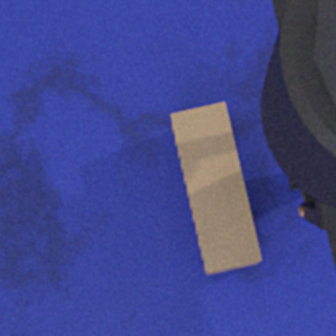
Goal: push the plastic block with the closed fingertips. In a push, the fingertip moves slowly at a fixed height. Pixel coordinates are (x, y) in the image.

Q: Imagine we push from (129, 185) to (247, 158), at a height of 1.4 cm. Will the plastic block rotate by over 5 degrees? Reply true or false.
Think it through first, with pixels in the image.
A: In the image, it goes mostly right.
The center of mass is at (215, 192).
The push's line passes above the center of mass.
Pushing right, above the center of mass, turns it clockwise.
Answer: true
